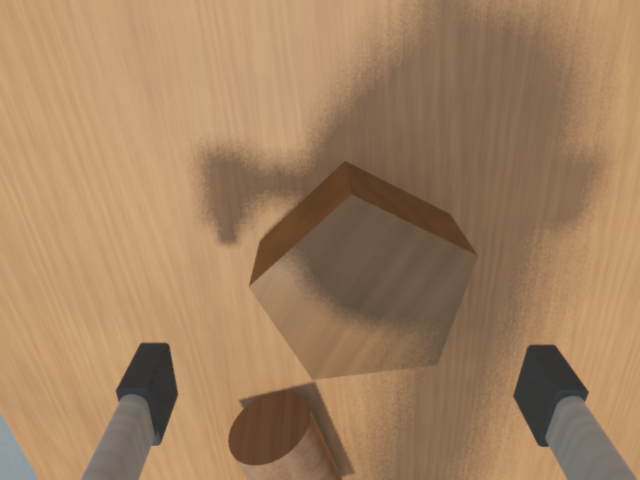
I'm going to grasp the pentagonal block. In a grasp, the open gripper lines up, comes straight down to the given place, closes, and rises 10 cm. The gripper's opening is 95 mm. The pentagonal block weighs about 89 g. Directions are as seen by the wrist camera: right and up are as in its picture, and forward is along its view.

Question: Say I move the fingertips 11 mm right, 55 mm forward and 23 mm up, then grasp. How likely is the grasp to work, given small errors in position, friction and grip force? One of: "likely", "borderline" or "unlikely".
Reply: likely

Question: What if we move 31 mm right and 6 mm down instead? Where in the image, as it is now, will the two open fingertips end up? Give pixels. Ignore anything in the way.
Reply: [289, 392] and [632, 394]

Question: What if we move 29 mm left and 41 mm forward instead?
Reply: [132, 337] and [391, 338]
